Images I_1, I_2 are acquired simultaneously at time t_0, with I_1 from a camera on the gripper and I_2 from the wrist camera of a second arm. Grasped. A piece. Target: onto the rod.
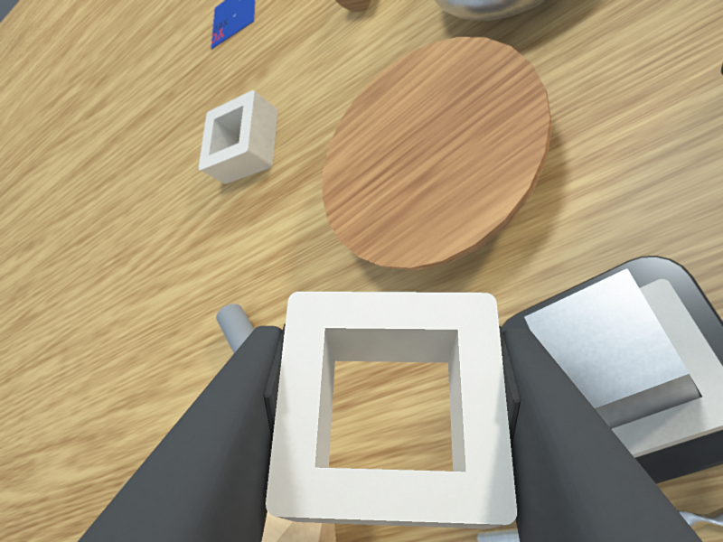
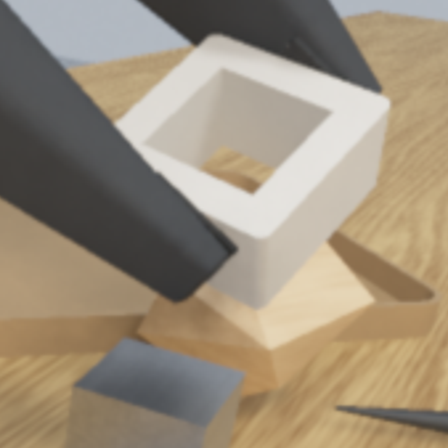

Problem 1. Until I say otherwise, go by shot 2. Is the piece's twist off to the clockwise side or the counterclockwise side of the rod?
clockwise
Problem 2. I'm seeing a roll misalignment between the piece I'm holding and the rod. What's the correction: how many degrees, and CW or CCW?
17° CCW
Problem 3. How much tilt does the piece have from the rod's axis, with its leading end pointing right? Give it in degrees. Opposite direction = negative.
8
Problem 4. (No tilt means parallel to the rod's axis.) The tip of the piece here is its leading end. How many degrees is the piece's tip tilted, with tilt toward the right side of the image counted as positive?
8°
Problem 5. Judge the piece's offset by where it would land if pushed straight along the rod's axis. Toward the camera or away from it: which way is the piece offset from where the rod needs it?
Away
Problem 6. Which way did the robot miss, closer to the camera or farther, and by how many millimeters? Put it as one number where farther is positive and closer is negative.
+37.8 mm
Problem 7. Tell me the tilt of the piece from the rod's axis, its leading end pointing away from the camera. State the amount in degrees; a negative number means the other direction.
31
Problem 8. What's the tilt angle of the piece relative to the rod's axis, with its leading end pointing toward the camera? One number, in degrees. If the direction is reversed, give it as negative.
-31
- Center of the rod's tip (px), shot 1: (598, 342)
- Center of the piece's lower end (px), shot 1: (390, 419)
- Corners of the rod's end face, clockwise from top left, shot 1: (524, 316), (627, 268), (689, 373), (570, 417)
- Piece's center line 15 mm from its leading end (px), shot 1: (390, 399)
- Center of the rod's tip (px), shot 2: (162, 379)
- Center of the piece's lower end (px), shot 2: (235, 204)
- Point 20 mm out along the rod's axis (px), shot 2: (183, 260)
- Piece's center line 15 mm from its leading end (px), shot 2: (236, 141)
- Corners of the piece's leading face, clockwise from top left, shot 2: (96, 226), (214, 111), (379, 181), (260, 314)
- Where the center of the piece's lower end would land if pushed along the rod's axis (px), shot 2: (216, 301)
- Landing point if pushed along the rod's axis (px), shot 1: (435, 424)
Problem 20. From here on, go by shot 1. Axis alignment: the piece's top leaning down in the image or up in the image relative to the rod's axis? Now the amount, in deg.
Up, 19°
